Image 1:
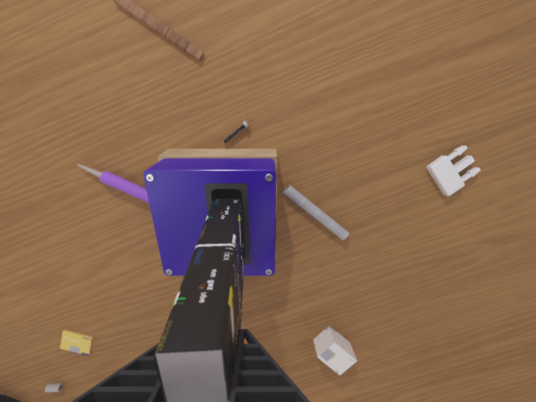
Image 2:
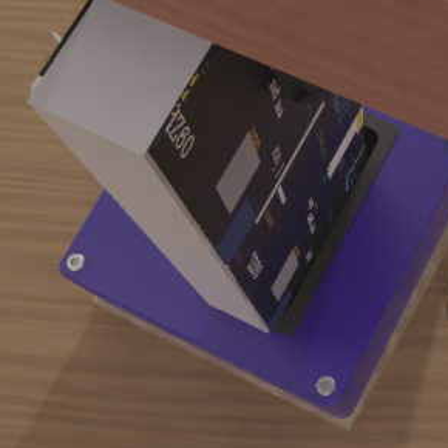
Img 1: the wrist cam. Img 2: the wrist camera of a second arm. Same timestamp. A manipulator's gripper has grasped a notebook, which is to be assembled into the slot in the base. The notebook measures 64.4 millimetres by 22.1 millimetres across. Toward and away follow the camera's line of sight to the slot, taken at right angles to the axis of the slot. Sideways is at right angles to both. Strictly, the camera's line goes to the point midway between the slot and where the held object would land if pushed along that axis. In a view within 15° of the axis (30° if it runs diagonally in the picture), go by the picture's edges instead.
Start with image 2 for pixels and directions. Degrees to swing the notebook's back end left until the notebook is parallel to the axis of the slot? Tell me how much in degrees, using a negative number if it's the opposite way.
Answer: 3.3
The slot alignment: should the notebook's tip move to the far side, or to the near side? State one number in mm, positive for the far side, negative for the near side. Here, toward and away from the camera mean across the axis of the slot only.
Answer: 4.1
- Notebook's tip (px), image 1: x=229, y=235
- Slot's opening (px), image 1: x=228, y=227
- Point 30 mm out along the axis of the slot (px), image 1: x=222, y=248
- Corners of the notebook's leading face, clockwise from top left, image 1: x=212, y=199, x=241, y=198, x=244, y=267, x=218, y=268
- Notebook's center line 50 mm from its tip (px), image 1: x=222, y=275
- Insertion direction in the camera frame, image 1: [0.00, -0.41, 0.91]
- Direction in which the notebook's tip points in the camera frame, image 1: [-0.06, -0.38, 0.92]
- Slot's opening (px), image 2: x=300, y=208
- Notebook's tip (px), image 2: x=289, y=225
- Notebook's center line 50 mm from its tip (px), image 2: x=265, y=157
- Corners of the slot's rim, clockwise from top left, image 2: x=316, y=105, x=382, y=133, x=284, y=318, x=216, y=285
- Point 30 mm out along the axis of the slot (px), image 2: x=282, y=169
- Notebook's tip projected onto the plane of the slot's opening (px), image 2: x=290, y=227
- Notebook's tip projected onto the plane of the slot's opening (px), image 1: x=229, y=234
